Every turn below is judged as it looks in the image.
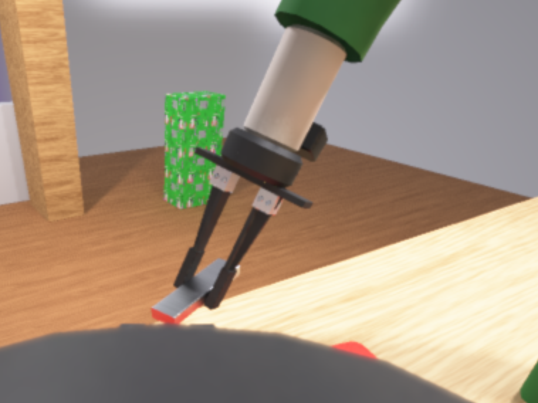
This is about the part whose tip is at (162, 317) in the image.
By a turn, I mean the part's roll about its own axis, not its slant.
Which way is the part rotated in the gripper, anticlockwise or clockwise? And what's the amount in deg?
Anticlockwise, 13°
